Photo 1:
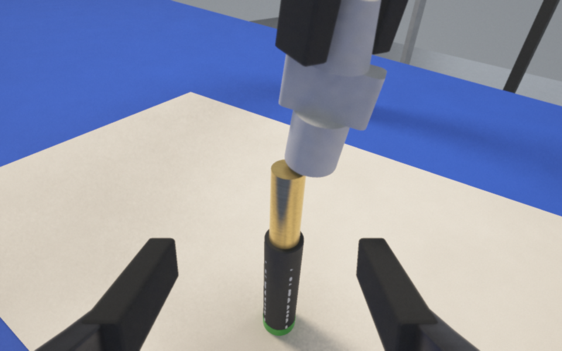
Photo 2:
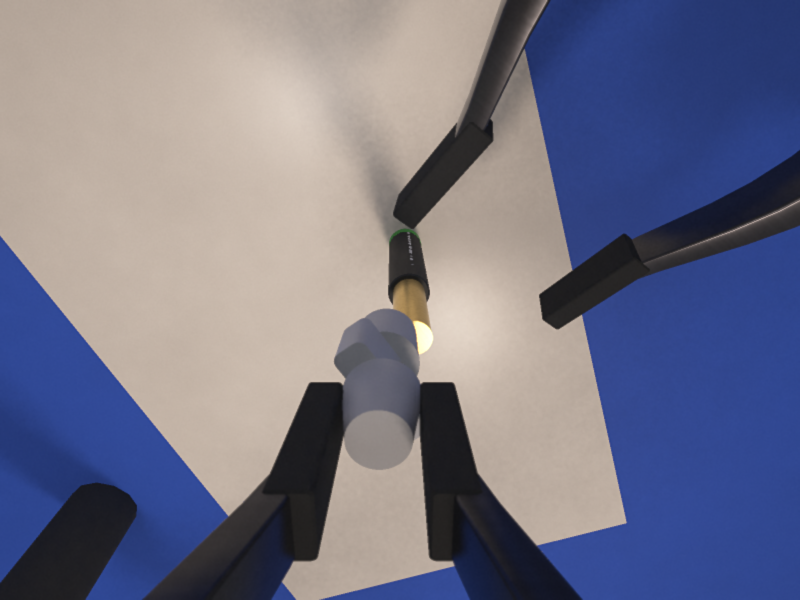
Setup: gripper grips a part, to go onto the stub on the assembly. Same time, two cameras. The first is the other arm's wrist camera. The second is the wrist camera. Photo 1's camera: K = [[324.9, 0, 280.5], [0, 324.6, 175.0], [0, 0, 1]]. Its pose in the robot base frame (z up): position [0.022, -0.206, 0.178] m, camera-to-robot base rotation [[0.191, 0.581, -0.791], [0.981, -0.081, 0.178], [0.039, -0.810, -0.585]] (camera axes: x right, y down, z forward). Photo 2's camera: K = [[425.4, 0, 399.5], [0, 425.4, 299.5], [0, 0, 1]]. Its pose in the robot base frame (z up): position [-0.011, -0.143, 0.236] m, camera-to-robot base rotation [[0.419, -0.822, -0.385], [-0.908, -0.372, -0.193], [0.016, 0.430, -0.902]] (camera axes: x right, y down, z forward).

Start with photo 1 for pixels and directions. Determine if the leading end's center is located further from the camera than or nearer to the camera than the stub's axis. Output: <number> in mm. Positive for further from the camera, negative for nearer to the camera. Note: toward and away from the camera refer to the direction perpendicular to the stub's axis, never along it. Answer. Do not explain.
5

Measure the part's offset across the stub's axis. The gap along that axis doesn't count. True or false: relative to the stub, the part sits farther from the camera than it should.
True

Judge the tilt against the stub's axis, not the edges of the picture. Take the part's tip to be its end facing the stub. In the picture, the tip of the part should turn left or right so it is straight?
right

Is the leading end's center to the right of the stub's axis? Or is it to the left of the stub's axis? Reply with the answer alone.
Right

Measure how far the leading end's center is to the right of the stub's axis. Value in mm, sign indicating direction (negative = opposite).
8

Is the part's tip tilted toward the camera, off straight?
No.

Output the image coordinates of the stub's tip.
(288, 168)

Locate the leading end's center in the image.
(310, 160)

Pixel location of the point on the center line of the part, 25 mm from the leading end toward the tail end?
(325, 104)

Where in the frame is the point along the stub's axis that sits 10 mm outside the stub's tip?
(290, 146)

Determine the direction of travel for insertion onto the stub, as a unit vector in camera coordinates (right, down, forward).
[-0.04, 0.81, 0.58]

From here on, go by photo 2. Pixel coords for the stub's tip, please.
(412, 338)

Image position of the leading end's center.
(386, 336)

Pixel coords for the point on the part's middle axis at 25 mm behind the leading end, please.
(384, 368)

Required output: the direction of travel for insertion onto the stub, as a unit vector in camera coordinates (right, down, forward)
[-0.02, -0.43, 0.90]

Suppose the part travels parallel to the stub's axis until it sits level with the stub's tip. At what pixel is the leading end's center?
(387, 333)

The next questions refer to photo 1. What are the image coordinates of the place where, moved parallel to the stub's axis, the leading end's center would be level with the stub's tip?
(310, 164)

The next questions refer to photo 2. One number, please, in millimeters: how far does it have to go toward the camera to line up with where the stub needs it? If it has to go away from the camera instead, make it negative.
-2 mm

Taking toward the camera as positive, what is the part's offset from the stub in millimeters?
2 mm
